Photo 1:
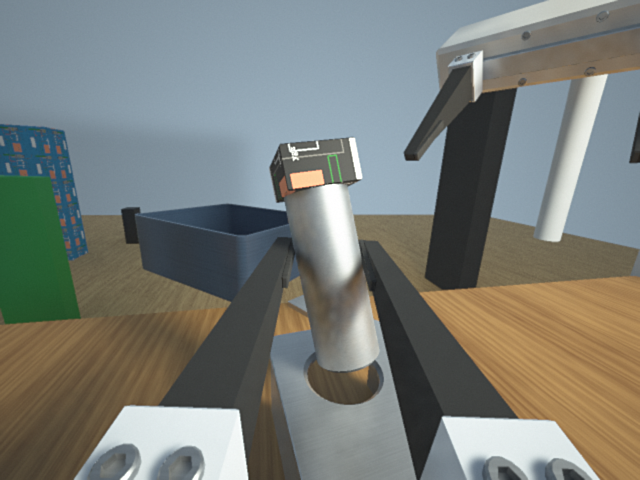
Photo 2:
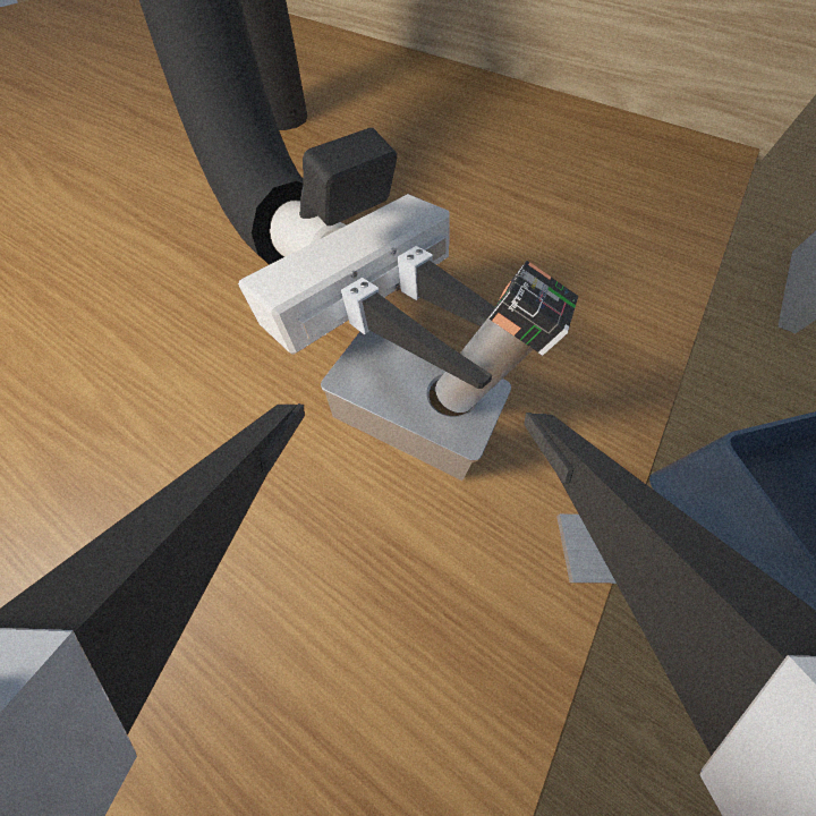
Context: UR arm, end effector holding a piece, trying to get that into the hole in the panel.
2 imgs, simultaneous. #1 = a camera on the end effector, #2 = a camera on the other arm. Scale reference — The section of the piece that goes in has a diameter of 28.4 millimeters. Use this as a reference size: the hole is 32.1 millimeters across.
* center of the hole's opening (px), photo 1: (343, 370)
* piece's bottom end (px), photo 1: (348, 357)
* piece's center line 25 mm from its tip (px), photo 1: (337, 303)
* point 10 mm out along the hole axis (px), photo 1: (344, 351)
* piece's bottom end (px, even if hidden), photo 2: (453, 395)
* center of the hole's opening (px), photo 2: (452, 394)
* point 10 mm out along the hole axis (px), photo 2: (454, 386)
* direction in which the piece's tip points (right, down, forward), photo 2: [-0.34, 0.46, 0.82]
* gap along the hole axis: 4.9 mm
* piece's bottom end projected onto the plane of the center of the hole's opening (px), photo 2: (452, 398)
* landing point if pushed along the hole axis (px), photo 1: (347, 366)
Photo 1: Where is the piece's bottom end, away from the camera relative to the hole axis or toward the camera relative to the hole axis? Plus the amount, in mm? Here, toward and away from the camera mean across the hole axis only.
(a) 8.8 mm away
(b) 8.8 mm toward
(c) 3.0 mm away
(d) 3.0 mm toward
c
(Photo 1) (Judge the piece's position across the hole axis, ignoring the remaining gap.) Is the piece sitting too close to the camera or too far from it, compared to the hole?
Too far
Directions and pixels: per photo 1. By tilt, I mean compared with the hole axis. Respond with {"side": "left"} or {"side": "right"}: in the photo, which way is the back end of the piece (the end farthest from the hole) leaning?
{"side": "left"}
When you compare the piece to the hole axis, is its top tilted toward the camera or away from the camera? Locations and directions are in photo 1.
away
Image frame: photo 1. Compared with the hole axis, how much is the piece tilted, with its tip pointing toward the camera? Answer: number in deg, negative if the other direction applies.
10.6
